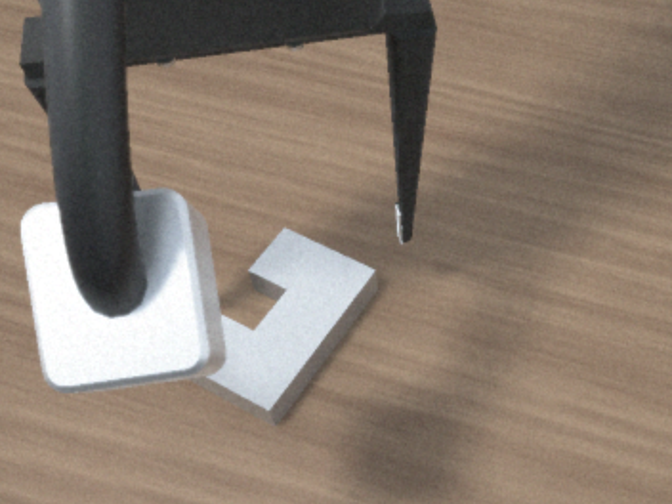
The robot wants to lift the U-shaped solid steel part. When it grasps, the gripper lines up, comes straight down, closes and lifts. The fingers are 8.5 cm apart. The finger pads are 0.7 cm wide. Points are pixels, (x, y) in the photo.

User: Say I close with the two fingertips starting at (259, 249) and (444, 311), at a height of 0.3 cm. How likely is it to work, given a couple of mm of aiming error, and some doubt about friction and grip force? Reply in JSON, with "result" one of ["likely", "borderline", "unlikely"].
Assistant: {"result": "borderline"}
